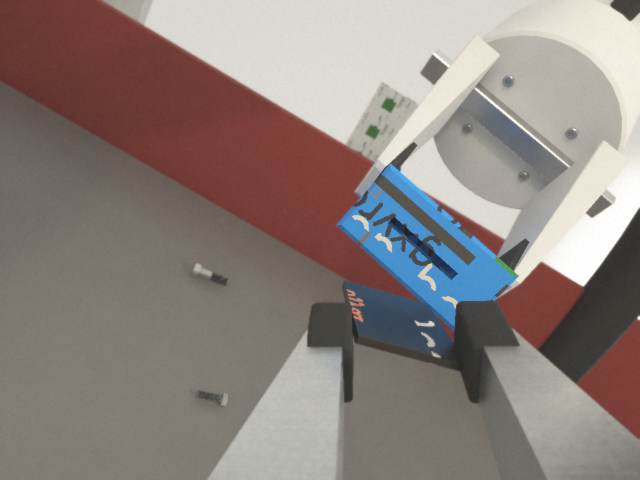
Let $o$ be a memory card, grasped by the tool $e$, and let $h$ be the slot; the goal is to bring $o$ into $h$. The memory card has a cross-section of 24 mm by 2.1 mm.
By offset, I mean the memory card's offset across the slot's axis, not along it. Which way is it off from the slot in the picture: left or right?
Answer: Left
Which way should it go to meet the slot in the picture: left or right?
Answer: Right
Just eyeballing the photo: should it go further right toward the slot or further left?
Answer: It should go further right.
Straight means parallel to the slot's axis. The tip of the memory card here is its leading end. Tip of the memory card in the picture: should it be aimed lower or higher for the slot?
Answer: lower
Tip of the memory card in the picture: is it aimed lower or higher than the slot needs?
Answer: higher
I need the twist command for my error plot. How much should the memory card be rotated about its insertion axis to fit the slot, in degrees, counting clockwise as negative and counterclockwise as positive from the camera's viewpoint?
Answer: -23.0°
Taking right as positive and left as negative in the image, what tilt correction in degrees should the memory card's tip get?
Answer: 13.9°
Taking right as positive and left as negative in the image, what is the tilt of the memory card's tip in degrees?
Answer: -13.9°
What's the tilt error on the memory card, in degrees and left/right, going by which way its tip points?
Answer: 13.9° left
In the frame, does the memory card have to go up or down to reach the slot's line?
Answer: It has to go up in the frame.
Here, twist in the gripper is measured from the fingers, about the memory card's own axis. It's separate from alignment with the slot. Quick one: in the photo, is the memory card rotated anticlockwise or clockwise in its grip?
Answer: It's rotated clockwise in its grip.
